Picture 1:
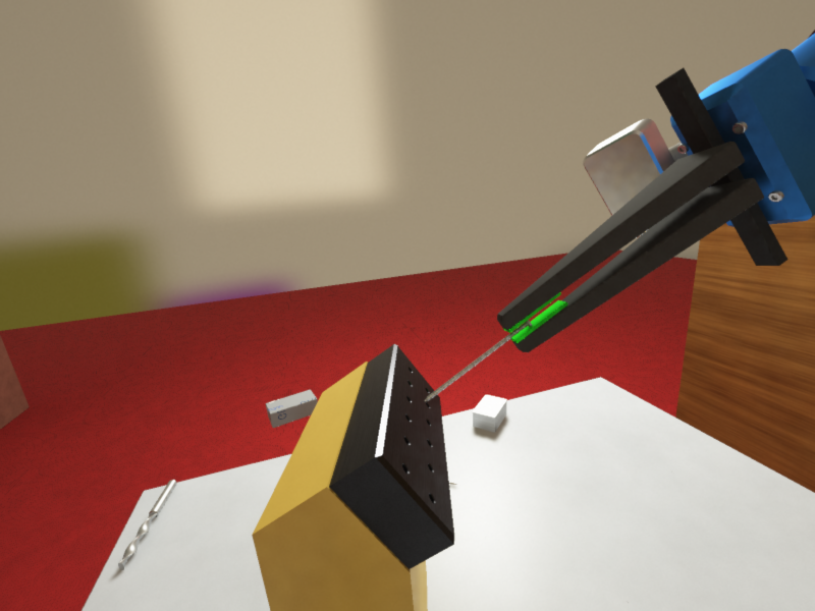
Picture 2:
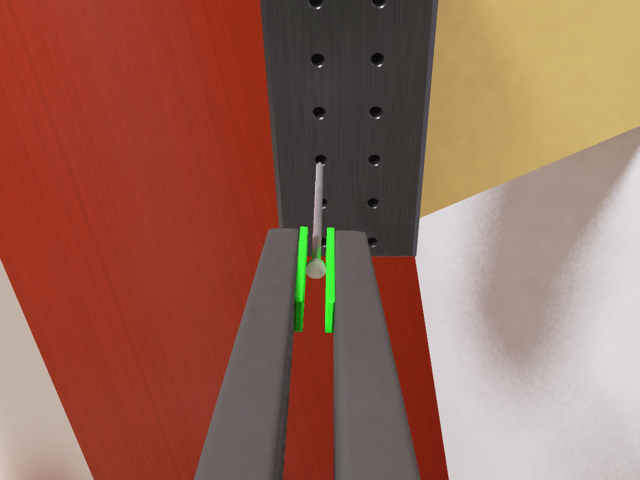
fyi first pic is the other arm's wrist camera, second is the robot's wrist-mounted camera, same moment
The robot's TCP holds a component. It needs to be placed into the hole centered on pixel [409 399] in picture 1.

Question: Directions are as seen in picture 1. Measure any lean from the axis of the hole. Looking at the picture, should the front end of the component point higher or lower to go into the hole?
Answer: higher
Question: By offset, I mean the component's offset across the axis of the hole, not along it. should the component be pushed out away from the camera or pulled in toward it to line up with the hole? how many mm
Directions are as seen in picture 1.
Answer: pushed out away from the camera, 10 mm
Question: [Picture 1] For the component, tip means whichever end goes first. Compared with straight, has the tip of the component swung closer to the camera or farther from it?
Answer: closer
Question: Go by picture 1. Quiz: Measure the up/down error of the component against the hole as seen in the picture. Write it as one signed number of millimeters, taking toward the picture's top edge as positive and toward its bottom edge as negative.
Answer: -5 mm
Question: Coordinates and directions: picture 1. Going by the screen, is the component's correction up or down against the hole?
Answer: The correction is up on the screen.
